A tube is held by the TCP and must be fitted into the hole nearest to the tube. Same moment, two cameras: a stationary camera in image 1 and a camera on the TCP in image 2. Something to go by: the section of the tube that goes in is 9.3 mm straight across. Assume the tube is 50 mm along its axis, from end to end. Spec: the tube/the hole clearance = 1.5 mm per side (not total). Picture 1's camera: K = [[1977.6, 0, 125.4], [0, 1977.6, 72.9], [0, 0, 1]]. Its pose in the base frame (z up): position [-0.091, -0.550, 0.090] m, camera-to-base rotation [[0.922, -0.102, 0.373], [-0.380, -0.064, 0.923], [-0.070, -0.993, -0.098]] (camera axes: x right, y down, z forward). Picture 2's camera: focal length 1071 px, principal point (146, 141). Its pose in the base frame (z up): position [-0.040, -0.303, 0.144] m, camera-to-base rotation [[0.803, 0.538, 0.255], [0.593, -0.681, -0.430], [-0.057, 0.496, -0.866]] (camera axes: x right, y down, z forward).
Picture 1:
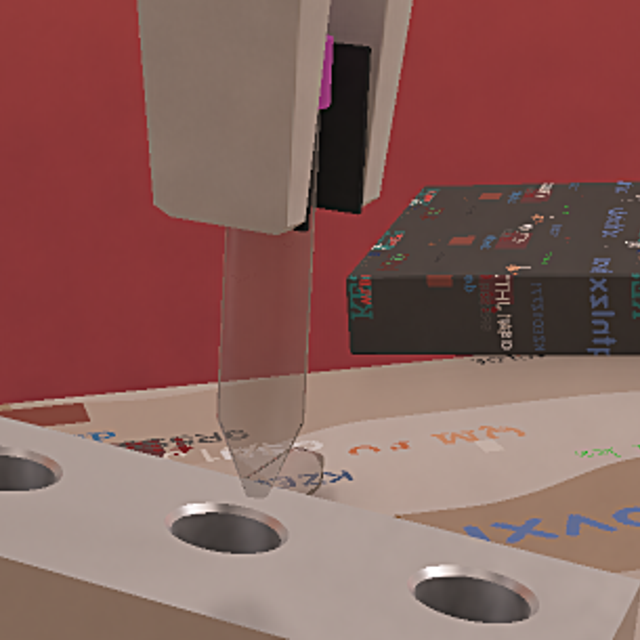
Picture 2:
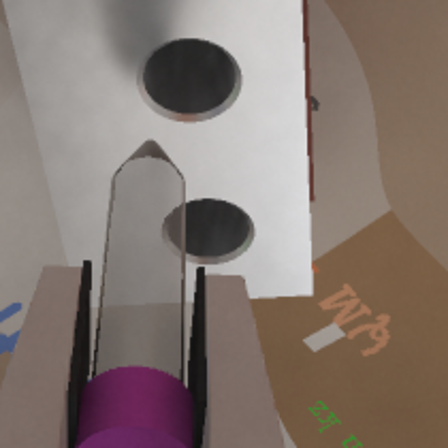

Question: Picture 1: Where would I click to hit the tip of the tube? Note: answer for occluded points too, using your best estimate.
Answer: (256, 494)

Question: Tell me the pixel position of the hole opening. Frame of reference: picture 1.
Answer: (226, 527)

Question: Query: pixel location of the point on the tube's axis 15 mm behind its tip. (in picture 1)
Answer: (263, 358)

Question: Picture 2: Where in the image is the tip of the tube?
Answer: (150, 147)

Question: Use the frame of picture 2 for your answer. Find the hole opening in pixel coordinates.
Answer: (189, 81)

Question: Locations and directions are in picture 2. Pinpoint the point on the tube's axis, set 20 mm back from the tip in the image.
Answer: (145, 250)

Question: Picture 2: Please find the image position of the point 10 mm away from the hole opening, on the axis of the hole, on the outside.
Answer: (188, 129)

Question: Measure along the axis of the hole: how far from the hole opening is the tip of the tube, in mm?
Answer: 7.0 mm

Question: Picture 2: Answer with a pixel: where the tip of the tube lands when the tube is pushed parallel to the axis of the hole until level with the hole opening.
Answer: (152, 113)

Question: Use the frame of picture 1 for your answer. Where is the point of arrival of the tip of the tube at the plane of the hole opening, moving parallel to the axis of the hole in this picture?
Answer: (249, 555)

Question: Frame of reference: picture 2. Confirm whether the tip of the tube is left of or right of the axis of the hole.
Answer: left

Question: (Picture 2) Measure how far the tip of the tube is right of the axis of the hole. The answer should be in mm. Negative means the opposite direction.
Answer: -4.8

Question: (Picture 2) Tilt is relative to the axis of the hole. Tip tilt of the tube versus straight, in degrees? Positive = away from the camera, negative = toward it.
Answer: +4°

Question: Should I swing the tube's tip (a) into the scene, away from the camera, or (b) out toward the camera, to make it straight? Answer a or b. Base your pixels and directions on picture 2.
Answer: b

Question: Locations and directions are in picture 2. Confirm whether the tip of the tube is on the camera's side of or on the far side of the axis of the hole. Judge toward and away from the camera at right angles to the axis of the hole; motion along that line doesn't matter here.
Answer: far side

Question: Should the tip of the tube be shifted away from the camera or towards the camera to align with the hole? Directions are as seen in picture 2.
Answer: towards
